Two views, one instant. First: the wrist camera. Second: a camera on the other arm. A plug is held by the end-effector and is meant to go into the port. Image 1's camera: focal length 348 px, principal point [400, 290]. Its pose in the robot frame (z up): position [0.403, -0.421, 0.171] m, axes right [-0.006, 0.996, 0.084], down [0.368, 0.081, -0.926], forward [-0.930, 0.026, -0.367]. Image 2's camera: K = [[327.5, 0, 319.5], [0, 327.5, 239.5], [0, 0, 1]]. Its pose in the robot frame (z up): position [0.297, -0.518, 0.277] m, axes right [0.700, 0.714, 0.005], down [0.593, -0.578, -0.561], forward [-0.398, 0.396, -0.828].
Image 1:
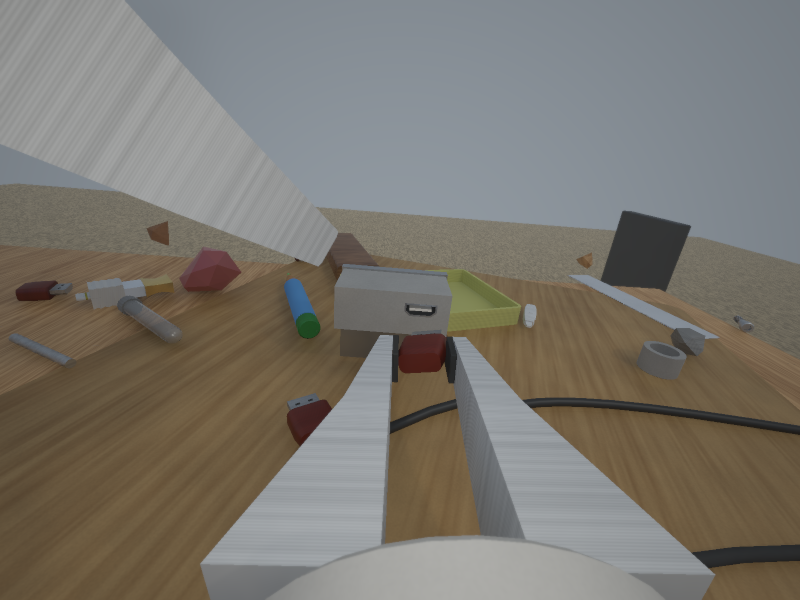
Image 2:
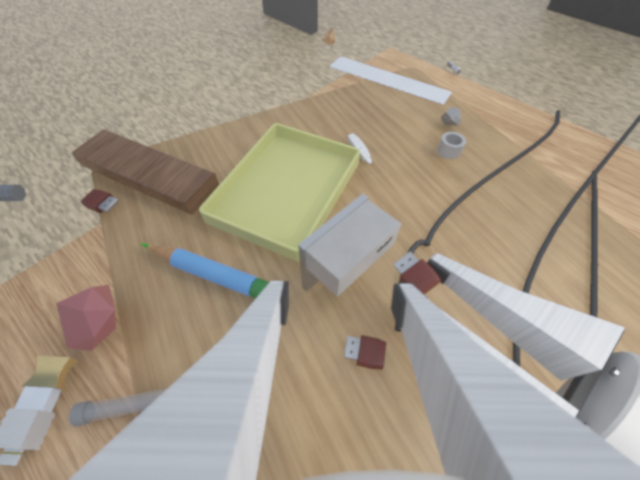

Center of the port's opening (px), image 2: [384, 244]
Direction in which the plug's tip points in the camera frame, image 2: [-0.54, -0.69, 0.49]
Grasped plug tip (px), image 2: [401, 258]
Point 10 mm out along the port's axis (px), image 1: [421, 319]
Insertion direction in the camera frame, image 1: [0.01, -0.37, 0.93]
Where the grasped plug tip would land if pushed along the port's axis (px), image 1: [426, 322]
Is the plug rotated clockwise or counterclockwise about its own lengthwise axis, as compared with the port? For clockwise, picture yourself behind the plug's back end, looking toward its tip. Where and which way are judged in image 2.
Counterclockwise
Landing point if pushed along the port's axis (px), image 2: [386, 247]
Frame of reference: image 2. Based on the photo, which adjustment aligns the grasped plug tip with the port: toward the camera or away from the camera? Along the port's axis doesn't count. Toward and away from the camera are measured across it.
Toward
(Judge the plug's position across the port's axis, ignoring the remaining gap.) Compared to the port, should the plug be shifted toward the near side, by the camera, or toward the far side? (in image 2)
Toward the near side, 7.2 mm.
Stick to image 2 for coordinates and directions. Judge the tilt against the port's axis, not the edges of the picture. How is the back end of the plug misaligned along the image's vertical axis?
Tilted down
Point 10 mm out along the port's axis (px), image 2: [396, 254]
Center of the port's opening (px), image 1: [420, 310]
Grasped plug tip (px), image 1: [427, 334]
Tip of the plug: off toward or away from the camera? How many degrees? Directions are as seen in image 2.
Away, 7°
